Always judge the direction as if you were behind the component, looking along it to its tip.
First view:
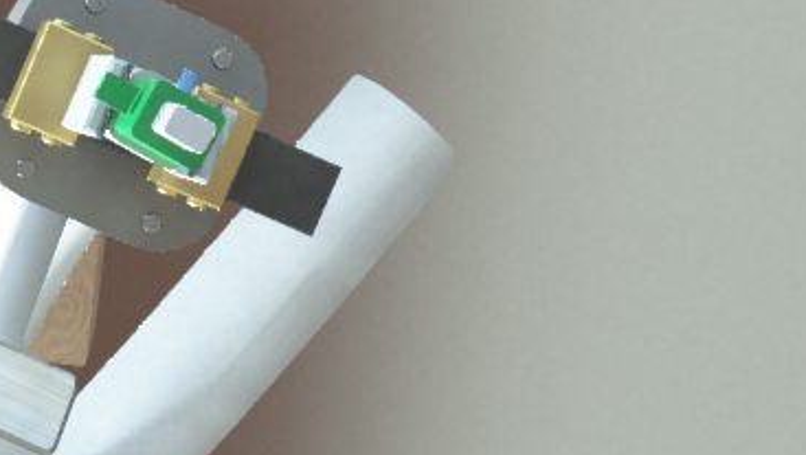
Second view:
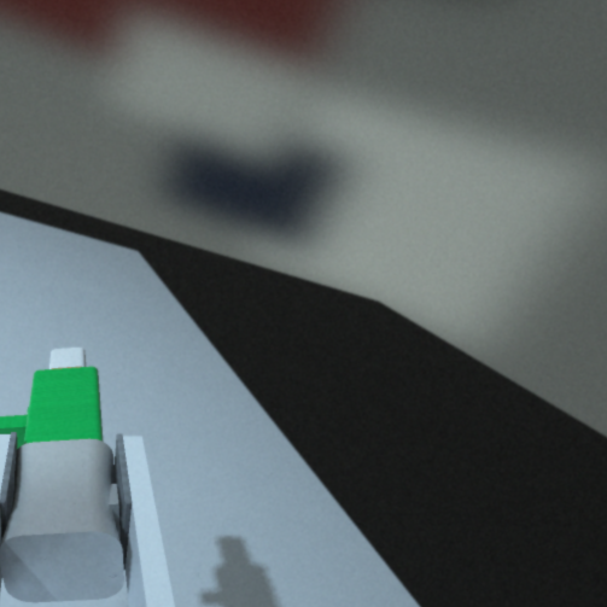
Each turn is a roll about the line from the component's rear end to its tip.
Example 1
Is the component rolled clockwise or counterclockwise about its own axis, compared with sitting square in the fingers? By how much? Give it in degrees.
5.9 deg counterclockwise
